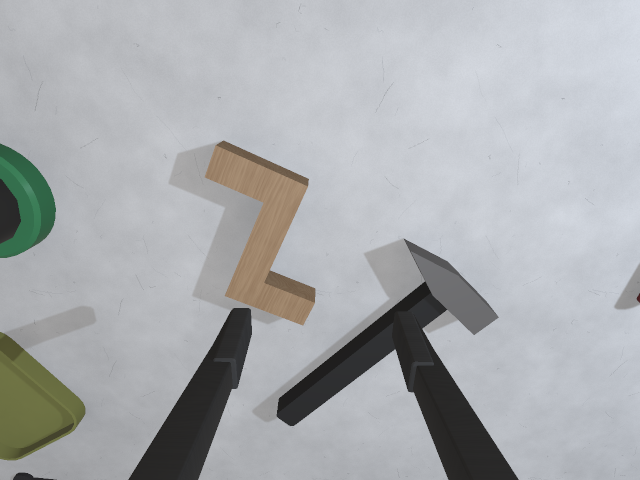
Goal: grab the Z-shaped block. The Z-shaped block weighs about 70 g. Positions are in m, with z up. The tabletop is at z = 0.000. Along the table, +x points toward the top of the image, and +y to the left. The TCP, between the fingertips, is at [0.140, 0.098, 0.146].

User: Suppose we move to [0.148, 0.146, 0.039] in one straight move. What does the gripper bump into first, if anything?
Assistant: Nothing

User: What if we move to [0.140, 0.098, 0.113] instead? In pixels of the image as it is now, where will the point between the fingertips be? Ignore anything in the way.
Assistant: [321, 285]

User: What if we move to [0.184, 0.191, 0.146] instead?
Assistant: [89, 230]
